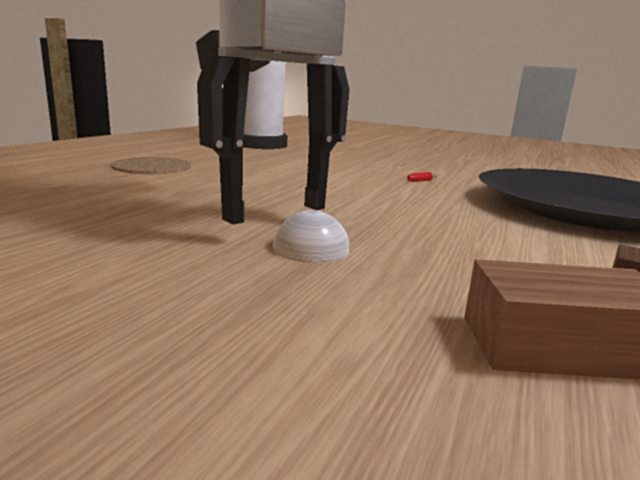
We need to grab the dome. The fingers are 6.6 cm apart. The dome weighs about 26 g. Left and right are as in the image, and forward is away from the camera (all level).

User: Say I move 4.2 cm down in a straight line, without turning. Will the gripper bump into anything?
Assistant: Yes.
